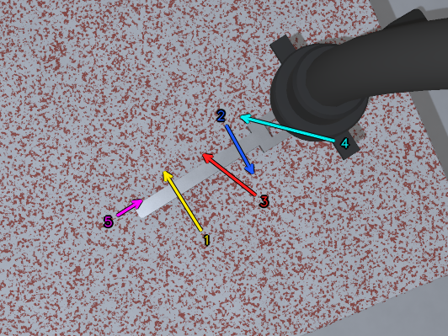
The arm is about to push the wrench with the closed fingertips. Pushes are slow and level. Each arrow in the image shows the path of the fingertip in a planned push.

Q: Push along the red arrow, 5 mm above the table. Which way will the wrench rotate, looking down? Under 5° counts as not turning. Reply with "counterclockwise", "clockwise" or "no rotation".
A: no rotation

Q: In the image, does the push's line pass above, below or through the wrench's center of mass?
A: Through it

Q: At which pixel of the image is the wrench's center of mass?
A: [217, 163]

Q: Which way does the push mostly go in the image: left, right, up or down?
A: left

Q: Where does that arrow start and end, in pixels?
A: From [255, 194] to [204, 155]
